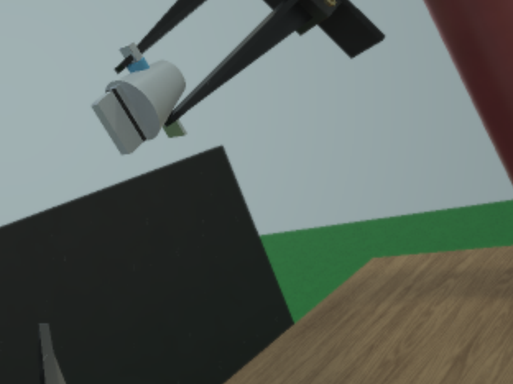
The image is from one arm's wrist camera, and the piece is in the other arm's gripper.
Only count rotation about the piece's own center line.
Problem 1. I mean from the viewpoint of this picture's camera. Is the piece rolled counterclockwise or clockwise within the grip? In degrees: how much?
Clockwise, 16°

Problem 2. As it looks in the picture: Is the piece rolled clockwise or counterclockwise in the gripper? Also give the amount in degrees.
Clockwise, 16°

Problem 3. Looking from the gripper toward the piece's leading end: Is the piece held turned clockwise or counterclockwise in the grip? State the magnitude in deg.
Counterclockwise, 16°

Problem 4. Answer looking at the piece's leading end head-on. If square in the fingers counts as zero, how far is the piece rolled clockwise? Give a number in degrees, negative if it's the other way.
+16
